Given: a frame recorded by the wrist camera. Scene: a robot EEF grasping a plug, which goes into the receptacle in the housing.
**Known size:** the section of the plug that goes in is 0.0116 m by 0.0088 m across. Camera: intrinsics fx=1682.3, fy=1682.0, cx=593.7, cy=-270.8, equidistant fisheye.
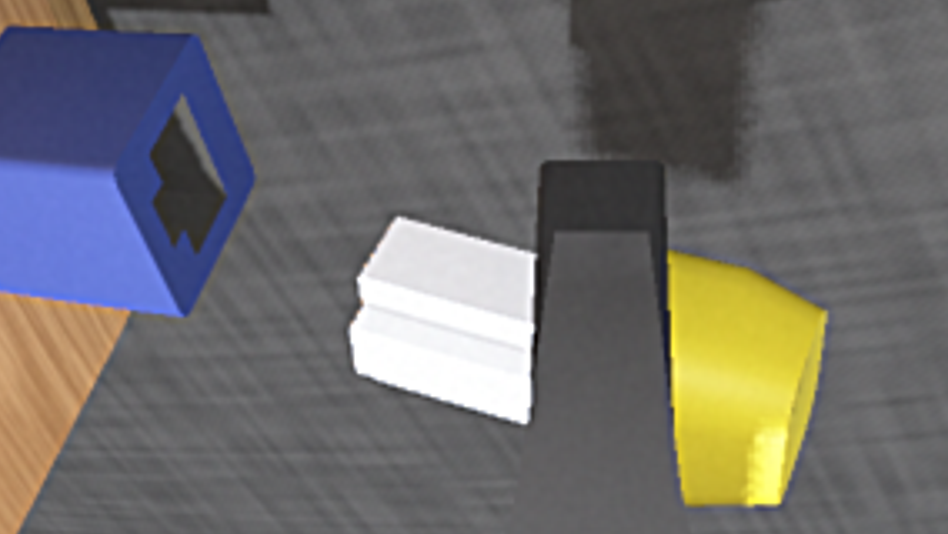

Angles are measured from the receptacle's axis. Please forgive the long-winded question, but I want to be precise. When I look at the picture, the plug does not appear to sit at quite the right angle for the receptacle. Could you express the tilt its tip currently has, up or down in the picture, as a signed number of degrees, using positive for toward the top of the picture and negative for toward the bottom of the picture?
+11°

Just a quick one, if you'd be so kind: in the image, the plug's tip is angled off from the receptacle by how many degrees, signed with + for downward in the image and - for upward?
-11°

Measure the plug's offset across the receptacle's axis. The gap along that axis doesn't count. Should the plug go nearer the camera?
No

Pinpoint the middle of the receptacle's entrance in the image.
(189, 176)

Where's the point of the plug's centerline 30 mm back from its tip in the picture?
(769, 400)

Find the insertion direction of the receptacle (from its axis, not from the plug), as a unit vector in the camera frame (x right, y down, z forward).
[-0.96, 0.04, 0.27]

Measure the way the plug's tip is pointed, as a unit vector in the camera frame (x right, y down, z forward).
[-0.94, -0.16, 0.29]

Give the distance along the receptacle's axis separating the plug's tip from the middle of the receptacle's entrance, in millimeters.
20.4 mm

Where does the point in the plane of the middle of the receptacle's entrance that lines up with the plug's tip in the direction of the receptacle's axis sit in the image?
(150, 274)
